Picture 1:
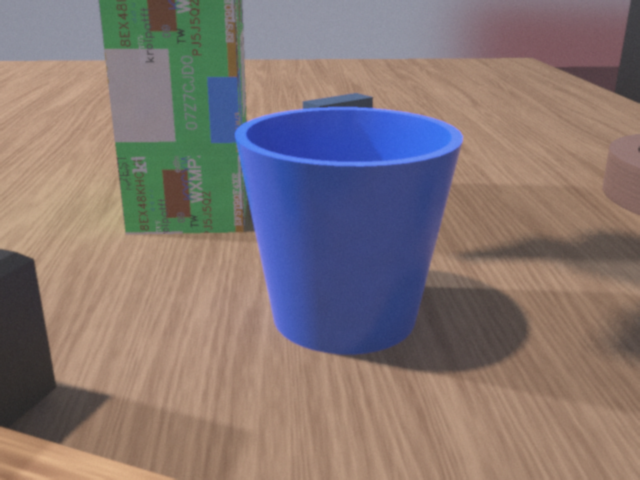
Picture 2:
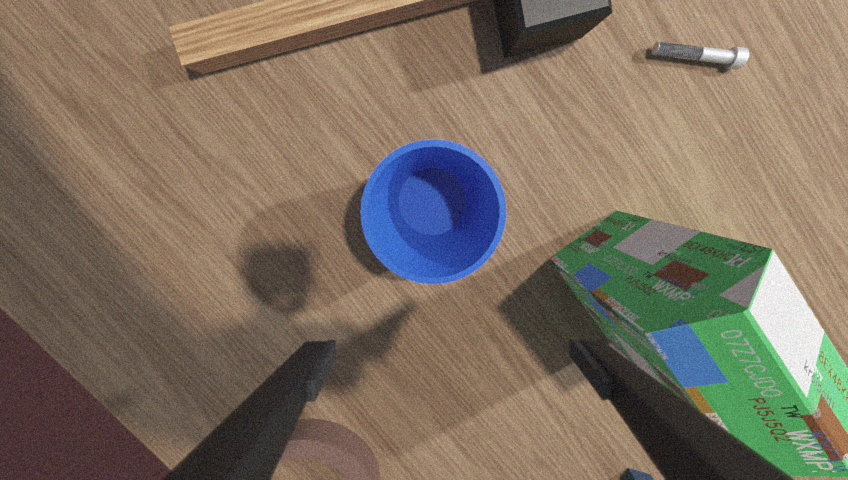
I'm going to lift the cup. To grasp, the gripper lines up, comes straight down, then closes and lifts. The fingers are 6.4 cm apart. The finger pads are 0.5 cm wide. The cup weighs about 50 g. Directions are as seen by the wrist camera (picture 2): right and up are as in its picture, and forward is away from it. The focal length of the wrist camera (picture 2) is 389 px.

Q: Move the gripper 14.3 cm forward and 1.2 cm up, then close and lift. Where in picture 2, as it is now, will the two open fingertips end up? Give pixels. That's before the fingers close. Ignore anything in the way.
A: (387, 268) and (486, 267)

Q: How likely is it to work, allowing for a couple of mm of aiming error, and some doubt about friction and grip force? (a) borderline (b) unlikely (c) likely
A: b

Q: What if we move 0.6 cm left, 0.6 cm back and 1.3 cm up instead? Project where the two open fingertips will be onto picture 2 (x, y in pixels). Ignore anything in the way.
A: (307, 305) and (552, 304)

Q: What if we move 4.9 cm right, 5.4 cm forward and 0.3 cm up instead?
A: (484, 305) and (639, 304)

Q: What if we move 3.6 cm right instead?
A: (466, 347) and (699, 346)

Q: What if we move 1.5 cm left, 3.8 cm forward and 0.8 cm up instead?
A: (320, 298) and (491, 297)
